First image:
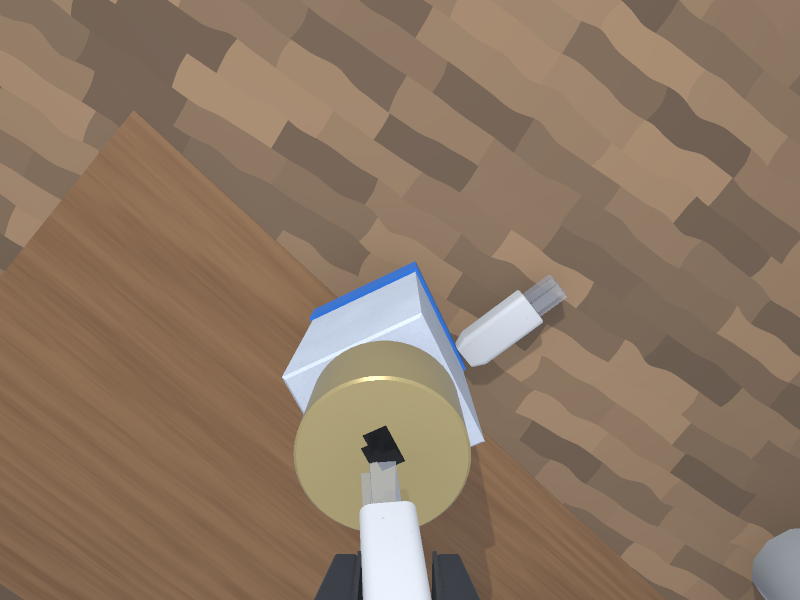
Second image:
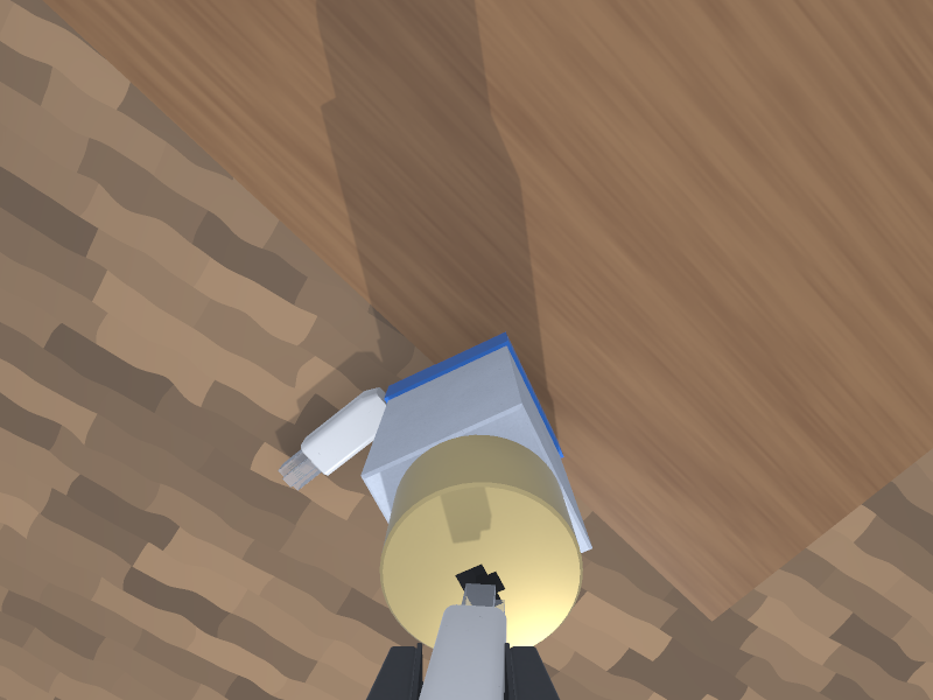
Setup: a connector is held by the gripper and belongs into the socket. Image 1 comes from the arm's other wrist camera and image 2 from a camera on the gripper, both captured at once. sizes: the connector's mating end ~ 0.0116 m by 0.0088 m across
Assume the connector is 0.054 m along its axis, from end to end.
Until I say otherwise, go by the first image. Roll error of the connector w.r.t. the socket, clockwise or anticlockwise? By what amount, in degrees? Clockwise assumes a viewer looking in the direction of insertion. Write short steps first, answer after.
Across its leading end, its midline runs from (365, 479) to (399, 477)
Matched to the socket, that would run from (367, 485) to (398, 471)
So it's rolled about 26° clockwise
Final answer: clockwise, 26 deg

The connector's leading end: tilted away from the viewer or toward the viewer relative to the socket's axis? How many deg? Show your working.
If it were straight, the connector would be seen about 34° from end-on
It's seen about 45° from end-on
Its rear end leans 45 - 34 = 11° away from the viewer, so its leading end points toward the viewer
Final answer: toward, 11 deg

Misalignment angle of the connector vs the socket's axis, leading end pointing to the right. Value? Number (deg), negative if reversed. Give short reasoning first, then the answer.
Leading end at (382, 478)
30 mm back along its center line: (393, 587)
If it were straight, that would be at (378, 566)
The difference has a component of 17.0 px to the right
At about 4.91 px/mm, that's 17.0 / 4.91 = 3.5 mm
Its rear end leans asin(3.5 / 30) = 7° that way, so its leading end points to the left
Final answer: -7

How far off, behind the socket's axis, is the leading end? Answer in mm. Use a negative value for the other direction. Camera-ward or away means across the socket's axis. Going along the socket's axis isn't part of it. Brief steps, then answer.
The first image: leading end at (382, 478), socket at (384, 448)
The second image: leading end at (480, 608), socket at (479, 589)
Let g be the gap along the axis, d the offset away from the first image's camera, and s the offset to the right in the first image
s ≈ 0.1 mm
In the first image it looks 7.4 mm out along the axis: 0.51 g + 0.86 d = 7.4
In the second image it looks 4.1 mm out along the axis: 0.6 g - 0.8 d - 0.07 s = 4.1
Solving: g = 10.2 mm, d = 2.5 mm
Final answer: 2.5
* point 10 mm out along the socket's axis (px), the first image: (382, 469)
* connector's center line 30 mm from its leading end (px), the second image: (467, 691)
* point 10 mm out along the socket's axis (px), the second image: (480, 617)
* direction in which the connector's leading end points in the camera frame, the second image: [0.11, -0.06, 0.99]
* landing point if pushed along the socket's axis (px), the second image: (479, 580)
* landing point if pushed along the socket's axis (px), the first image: (383, 456)
